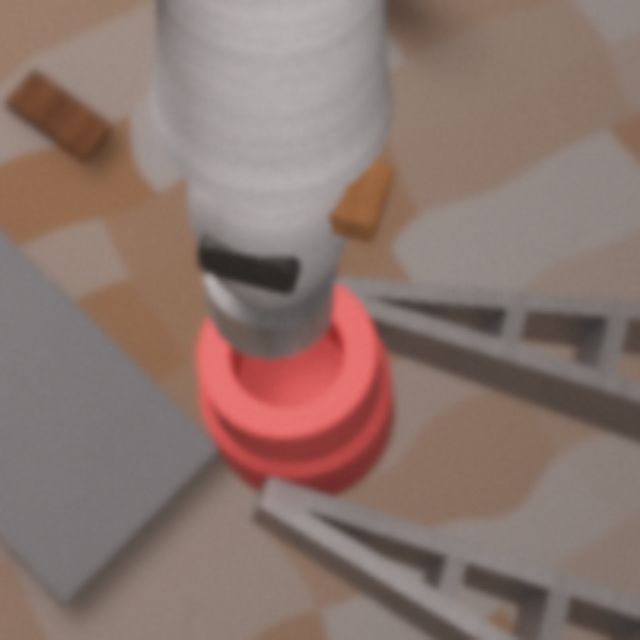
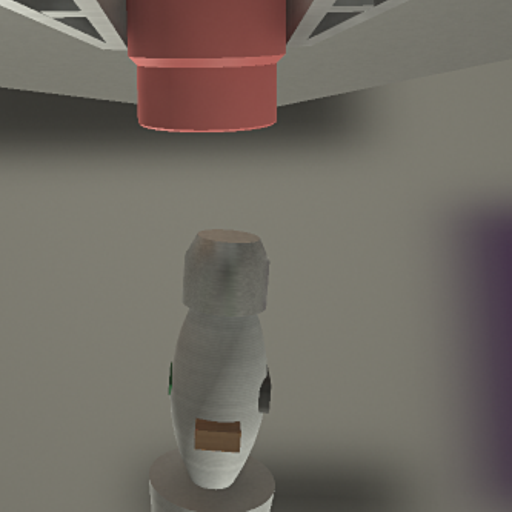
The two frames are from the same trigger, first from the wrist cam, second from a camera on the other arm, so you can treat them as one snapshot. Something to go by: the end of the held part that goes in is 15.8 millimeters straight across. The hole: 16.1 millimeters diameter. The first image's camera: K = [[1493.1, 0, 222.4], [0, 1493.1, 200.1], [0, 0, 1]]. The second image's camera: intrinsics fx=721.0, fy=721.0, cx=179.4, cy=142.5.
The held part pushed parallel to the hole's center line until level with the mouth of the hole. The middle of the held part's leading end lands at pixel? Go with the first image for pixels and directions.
(287, 378)
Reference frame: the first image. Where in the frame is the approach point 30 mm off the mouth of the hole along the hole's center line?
(262, 258)
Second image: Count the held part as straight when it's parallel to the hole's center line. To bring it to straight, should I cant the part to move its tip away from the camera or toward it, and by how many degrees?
Tip toward the camera, 5.2°
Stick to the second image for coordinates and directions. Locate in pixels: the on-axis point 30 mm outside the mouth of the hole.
(209, 278)
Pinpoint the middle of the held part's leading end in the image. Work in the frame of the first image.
(271, 316)
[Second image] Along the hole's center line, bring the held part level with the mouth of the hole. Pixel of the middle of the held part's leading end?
(227, 122)
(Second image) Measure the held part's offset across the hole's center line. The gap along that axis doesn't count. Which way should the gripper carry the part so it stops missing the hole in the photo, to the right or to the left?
It should carry it to the left.
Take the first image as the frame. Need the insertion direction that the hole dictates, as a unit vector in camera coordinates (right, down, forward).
[0.14, 0.47, 0.87]
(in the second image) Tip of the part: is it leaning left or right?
Right.
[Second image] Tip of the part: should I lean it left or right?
Left.
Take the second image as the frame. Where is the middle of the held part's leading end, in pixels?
(228, 235)
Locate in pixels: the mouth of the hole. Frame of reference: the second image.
(207, 122)
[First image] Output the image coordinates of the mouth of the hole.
(286, 351)
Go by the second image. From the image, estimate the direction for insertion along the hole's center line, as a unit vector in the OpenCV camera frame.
[-0.02, -0.99, -0.17]
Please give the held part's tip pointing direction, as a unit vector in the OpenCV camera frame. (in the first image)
[0.03, 0.52, 0.86]
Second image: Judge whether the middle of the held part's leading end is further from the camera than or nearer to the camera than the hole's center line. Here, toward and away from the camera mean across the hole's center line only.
Nearer
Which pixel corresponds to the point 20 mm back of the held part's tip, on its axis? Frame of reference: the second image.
(221, 340)
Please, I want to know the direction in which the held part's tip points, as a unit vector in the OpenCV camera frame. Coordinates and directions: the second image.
[0.06, -0.99, -0.08]
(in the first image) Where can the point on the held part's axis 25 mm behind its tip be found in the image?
(270, 215)
